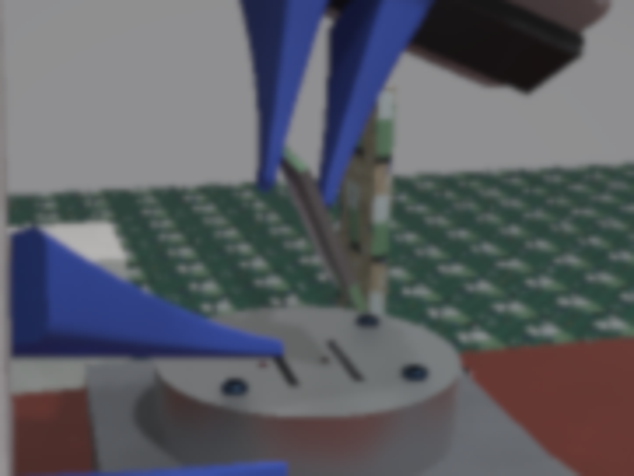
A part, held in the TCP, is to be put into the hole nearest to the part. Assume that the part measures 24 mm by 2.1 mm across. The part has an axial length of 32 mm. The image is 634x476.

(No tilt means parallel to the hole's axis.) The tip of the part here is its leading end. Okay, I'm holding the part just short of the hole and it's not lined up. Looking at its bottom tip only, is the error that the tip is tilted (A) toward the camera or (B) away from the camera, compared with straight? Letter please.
B

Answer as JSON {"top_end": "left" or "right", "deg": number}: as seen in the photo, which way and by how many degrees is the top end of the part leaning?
{"top_end": "left", "deg": 21.9}

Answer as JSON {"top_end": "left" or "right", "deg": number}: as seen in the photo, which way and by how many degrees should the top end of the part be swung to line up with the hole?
{"top_end": "right", "deg": 21.9}
